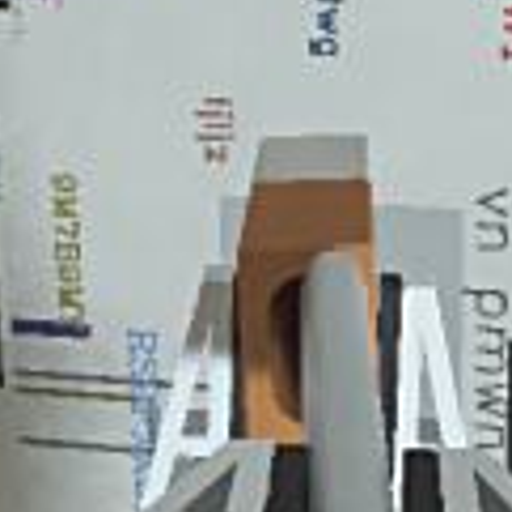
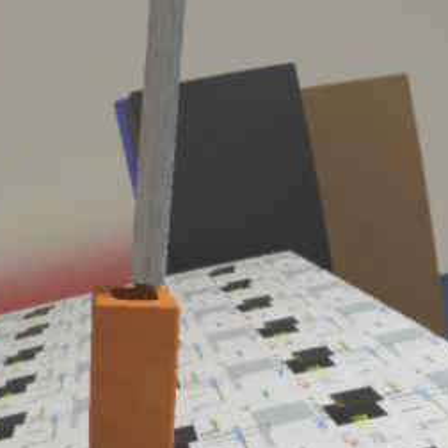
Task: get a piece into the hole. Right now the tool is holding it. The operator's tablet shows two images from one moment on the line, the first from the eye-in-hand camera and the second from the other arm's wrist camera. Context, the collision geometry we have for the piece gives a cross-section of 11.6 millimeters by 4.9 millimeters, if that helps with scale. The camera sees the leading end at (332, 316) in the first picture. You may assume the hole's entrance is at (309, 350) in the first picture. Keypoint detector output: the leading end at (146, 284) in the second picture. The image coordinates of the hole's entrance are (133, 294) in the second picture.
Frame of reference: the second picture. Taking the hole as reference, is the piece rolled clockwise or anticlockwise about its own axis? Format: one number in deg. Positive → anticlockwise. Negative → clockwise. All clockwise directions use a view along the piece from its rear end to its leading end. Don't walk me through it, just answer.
-4

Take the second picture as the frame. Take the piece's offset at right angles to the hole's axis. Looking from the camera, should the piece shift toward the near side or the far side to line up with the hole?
Near side

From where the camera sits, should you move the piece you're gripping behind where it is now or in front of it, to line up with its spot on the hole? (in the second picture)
In front

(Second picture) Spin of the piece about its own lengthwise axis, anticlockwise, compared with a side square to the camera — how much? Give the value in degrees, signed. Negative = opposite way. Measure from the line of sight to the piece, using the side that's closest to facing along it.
+1

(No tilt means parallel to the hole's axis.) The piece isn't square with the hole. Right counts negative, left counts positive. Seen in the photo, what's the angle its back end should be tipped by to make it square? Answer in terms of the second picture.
2°

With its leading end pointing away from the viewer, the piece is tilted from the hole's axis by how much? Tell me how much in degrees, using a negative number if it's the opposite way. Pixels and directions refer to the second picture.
-1
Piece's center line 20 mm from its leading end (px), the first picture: (337, 391)
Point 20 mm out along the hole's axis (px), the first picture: (304, 433)
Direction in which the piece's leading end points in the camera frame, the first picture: [-0.05, -0.35, 0.93]
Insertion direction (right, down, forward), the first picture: [-0.02, -0.37, 0.93]
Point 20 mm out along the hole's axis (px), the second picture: (139, 154)
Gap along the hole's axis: 1.0 mm
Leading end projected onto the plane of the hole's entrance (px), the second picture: (146, 291)
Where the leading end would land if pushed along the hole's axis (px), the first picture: (332, 313)
